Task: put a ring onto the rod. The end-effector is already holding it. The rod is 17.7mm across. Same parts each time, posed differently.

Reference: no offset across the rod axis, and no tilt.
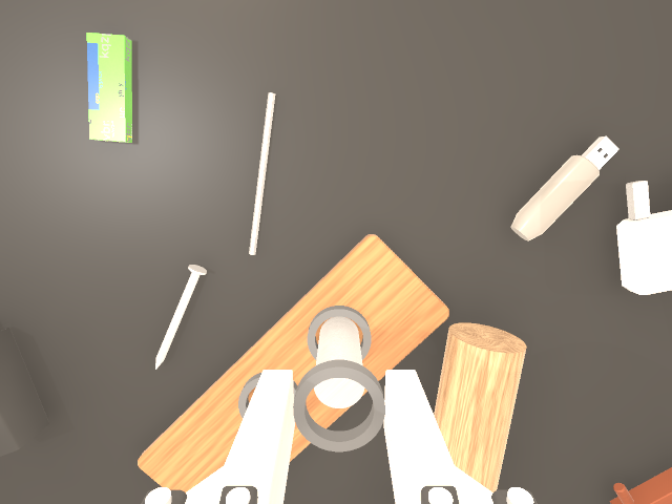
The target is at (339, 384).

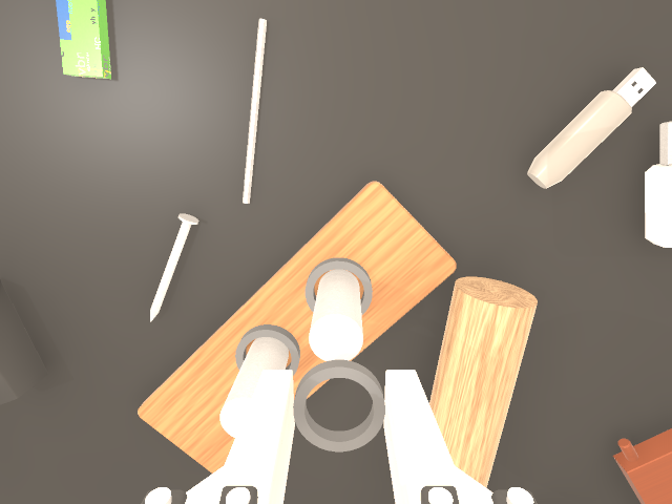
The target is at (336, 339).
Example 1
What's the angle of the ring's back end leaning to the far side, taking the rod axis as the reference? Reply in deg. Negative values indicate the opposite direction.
-6.1
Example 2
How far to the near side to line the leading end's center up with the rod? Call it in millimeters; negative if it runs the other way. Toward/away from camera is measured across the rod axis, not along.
+17.8
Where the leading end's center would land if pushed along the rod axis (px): (339, 387)

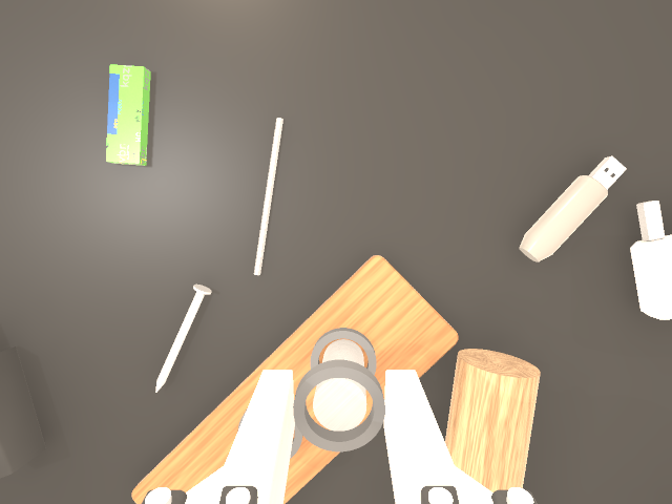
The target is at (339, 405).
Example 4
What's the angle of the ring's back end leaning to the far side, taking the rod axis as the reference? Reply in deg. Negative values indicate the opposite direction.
+6.0
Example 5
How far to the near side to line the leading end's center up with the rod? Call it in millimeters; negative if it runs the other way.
-3.1
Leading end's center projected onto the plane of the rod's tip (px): (339, 396)

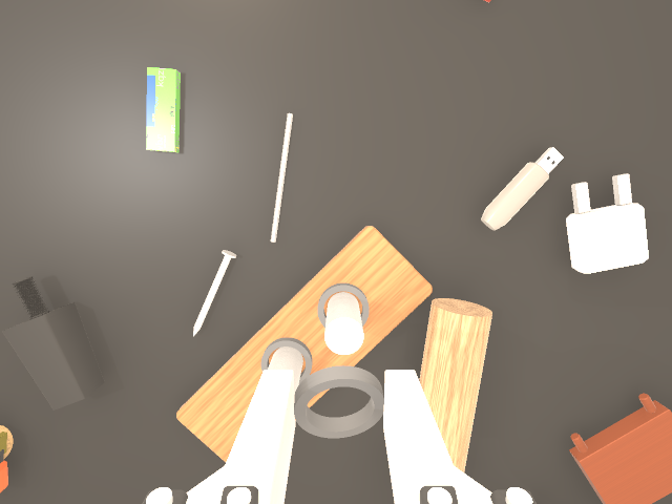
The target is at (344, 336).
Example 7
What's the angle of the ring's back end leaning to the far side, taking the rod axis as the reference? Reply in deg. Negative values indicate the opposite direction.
+23.1
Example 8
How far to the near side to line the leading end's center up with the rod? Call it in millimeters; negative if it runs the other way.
+0.3
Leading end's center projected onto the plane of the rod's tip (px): (338, 337)

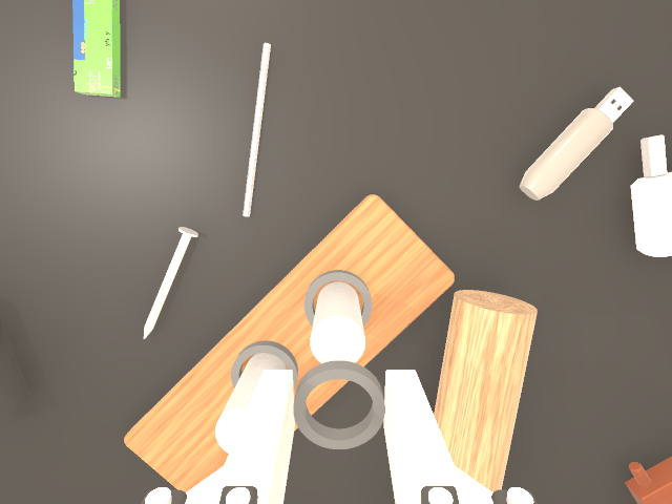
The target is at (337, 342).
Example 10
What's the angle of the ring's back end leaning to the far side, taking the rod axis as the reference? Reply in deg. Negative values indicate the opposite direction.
+4.9
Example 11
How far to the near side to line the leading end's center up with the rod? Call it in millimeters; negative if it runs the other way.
+18.3
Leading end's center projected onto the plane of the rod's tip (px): (339, 396)

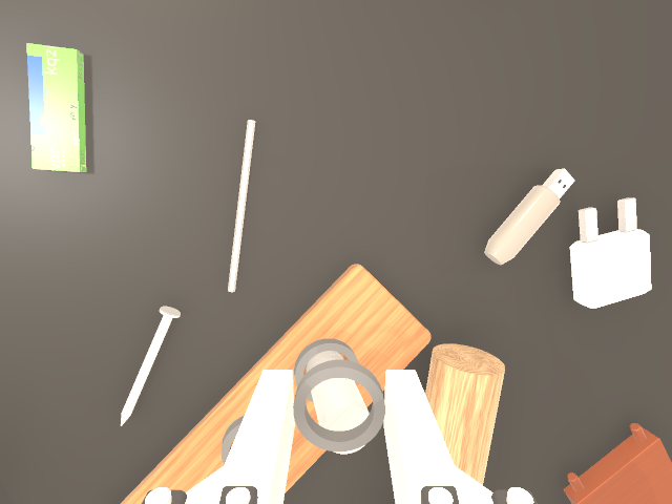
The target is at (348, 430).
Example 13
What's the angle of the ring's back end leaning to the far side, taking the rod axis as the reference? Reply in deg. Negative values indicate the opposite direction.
-4.2
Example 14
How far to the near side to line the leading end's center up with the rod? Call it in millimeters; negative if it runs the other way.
-13.8
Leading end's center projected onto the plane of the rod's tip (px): (337, 394)

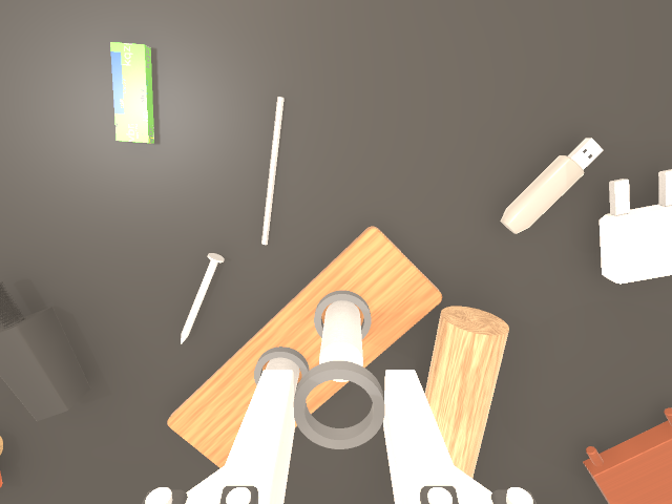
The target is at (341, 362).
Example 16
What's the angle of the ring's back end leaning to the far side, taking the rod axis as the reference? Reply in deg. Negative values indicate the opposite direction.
0.0
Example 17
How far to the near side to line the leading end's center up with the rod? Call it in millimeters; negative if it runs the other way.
-5.2
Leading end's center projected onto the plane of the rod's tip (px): (341, 350)

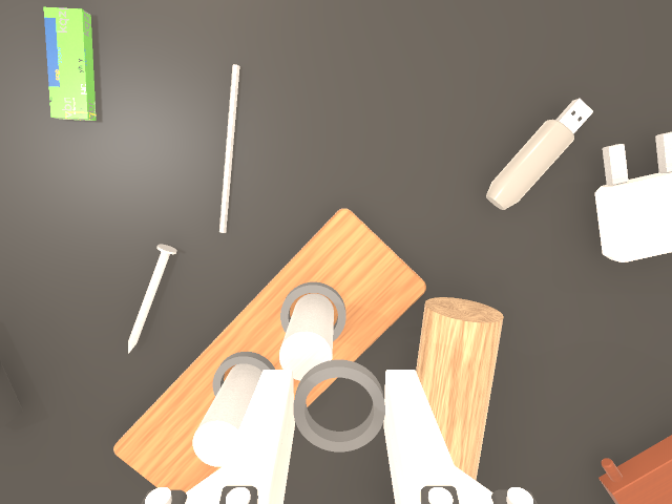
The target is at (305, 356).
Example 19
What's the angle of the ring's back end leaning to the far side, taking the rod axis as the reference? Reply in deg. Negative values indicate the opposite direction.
-0.3
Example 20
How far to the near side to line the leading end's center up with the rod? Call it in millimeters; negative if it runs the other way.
+10.3
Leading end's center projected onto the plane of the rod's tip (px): (339, 388)
